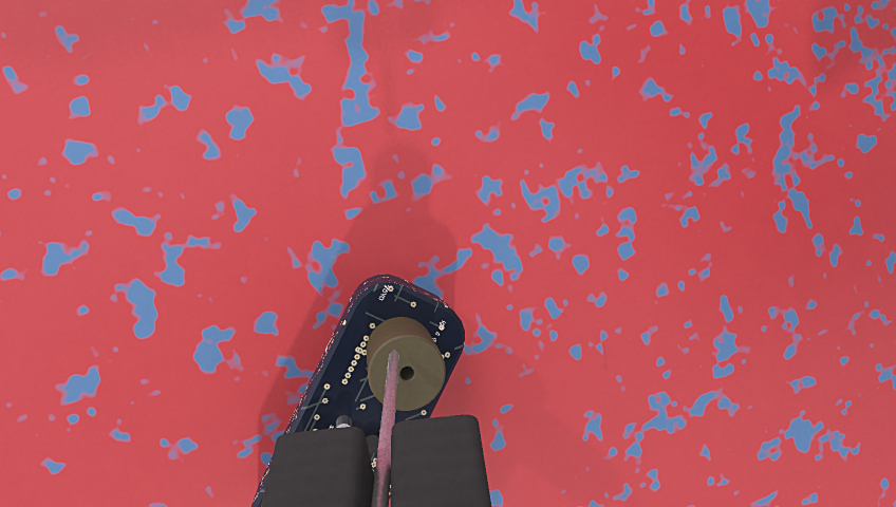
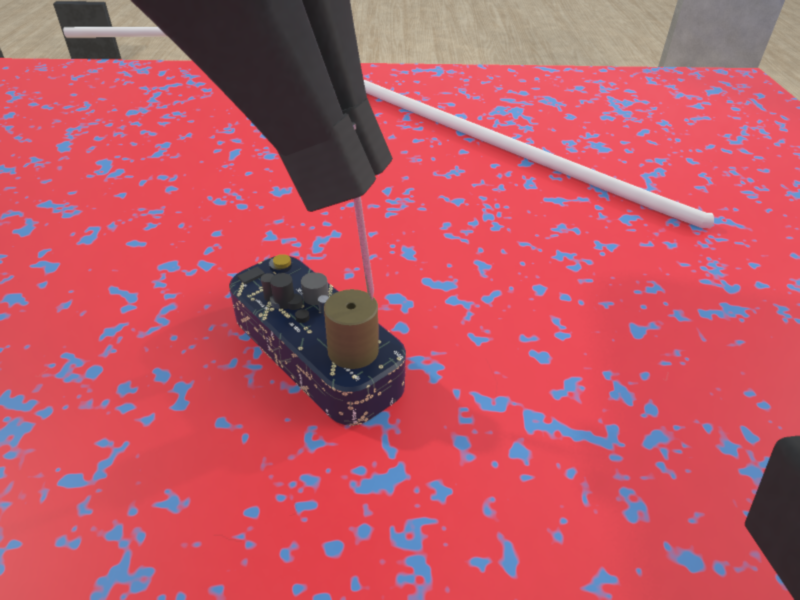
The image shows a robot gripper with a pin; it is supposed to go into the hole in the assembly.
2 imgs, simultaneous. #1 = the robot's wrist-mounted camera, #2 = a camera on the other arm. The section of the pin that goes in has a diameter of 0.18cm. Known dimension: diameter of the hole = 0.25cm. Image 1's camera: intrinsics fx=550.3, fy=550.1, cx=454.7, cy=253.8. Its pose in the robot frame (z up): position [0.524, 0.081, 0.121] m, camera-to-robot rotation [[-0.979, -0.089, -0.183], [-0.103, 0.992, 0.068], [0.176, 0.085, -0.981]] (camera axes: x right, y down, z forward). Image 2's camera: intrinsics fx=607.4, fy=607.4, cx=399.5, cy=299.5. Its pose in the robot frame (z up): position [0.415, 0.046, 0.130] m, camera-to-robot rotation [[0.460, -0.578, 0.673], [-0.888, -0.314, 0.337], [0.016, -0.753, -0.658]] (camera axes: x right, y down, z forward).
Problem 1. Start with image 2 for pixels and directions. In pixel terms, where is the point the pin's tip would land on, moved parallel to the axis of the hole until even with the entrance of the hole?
(372, 304)
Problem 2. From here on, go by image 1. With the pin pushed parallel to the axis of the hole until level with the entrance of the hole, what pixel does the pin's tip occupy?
(394, 347)
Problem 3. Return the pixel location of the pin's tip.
(394, 349)
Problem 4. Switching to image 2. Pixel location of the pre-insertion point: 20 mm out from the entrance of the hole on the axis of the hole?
(347, 241)
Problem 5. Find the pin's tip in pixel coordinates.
(371, 300)
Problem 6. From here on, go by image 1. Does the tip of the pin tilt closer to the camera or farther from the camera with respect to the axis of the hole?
Closer
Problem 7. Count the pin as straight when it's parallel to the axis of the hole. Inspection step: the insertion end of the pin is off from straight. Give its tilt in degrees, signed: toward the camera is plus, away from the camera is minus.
8°
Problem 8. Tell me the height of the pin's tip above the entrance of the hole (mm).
1.6 mm
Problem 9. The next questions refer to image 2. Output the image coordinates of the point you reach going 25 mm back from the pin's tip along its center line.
(358, 209)
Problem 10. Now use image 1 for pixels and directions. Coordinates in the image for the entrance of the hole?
(407, 373)
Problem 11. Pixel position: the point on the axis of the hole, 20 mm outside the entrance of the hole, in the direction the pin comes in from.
(420, 415)
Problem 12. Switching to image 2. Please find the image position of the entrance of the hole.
(351, 305)
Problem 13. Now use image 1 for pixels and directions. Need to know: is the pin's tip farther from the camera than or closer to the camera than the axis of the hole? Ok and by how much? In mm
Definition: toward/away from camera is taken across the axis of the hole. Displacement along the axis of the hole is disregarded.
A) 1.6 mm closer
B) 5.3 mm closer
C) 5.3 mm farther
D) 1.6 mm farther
B
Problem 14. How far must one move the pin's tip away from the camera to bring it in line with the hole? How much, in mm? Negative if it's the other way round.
+5.3
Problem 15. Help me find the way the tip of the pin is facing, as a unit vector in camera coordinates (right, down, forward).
[-0.07, -0.25, 0.97]
